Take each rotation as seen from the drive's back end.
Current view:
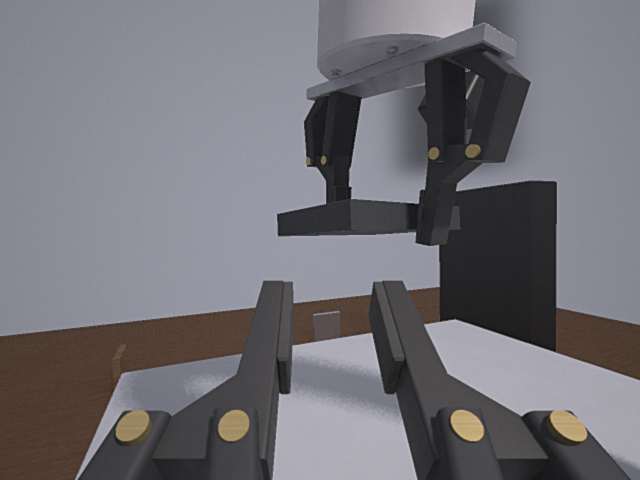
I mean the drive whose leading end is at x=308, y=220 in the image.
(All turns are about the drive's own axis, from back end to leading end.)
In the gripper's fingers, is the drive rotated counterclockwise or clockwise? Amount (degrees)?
clockwise, 11°
